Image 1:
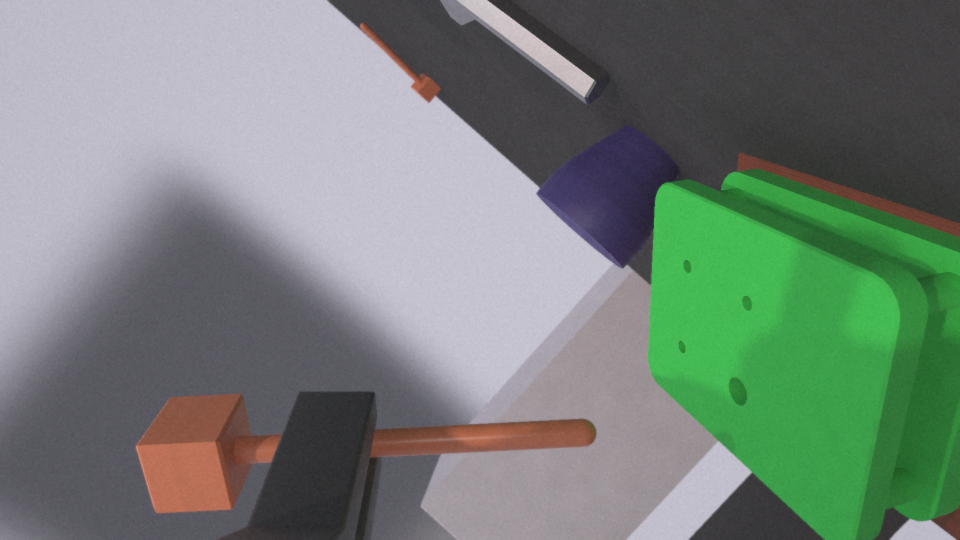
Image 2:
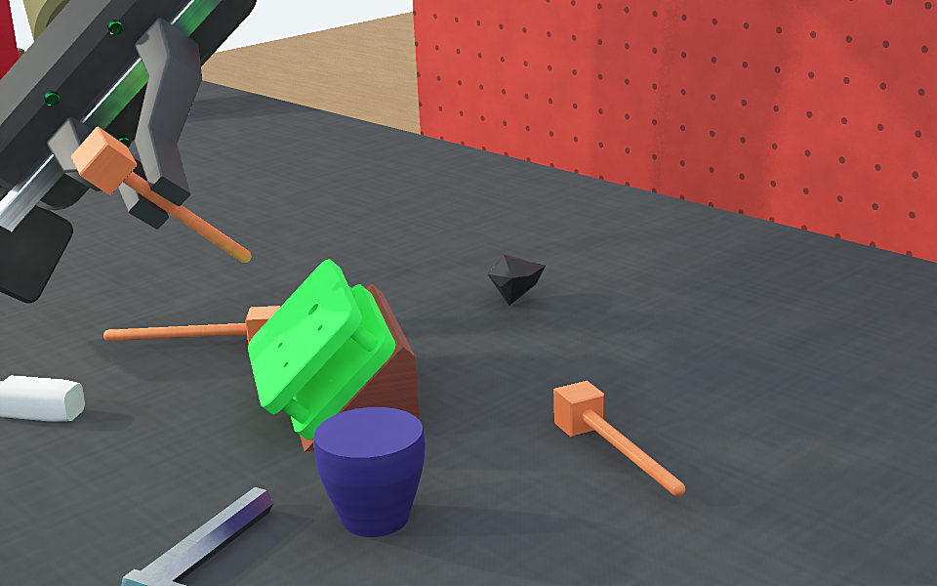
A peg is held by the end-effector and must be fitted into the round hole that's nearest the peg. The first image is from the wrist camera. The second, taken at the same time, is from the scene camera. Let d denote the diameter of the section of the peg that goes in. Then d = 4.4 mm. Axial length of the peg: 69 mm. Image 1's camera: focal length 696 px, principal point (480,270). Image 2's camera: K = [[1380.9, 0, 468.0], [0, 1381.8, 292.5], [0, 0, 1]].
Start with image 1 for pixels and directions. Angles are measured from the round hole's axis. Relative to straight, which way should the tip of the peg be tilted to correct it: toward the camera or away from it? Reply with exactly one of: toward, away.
away
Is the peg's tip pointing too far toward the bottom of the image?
Yes
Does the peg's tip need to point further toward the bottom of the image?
No
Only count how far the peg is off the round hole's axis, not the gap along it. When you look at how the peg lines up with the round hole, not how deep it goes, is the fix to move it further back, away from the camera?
Yes
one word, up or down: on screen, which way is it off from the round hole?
down
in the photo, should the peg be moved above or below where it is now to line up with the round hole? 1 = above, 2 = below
1
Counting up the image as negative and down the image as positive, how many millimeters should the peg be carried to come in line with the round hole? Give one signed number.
-0.7 mm
